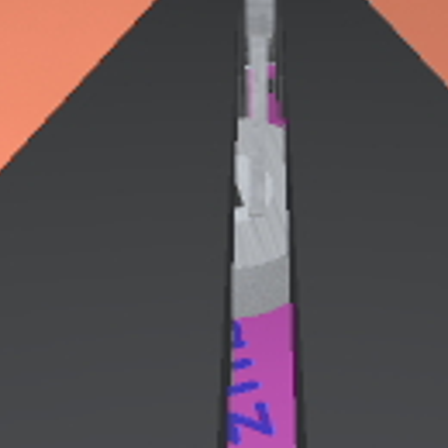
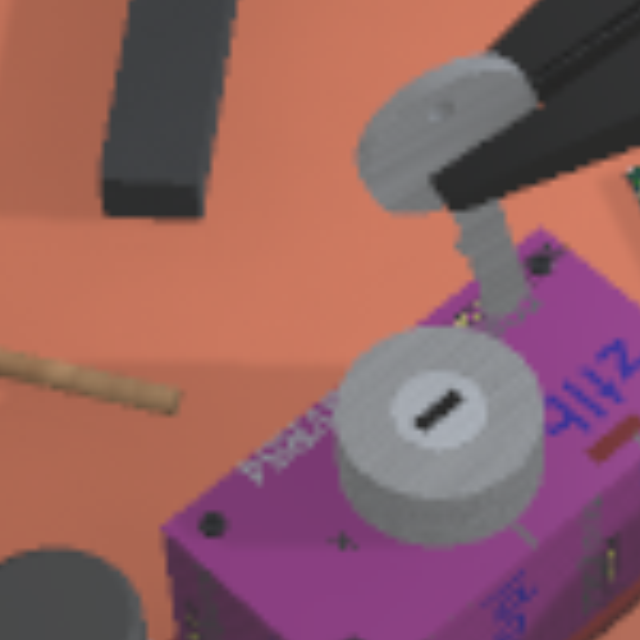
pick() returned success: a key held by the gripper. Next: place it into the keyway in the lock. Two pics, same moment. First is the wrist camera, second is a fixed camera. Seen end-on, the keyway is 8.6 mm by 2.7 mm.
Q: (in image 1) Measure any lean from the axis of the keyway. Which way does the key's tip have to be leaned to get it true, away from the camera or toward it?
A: Away
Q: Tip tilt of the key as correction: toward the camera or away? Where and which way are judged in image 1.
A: As correction, the tip should be tilted 10° away from the camera.
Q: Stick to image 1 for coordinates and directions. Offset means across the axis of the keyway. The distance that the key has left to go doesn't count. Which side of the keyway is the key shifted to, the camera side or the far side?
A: The camera side, 13.6 mm.
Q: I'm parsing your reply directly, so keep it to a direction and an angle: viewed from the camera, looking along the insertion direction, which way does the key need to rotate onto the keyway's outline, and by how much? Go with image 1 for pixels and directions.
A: counterclockwise 16°
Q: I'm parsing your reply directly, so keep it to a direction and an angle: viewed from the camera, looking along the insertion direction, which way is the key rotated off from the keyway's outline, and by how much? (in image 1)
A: clockwise 16°
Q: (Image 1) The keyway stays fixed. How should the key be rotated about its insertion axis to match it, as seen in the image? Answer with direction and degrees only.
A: counterclockwise 16 degrees
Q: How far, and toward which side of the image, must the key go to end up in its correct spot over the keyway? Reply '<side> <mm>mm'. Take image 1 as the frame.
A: left 4.0mm
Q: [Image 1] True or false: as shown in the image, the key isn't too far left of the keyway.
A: True
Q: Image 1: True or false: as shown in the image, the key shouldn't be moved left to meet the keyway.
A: False
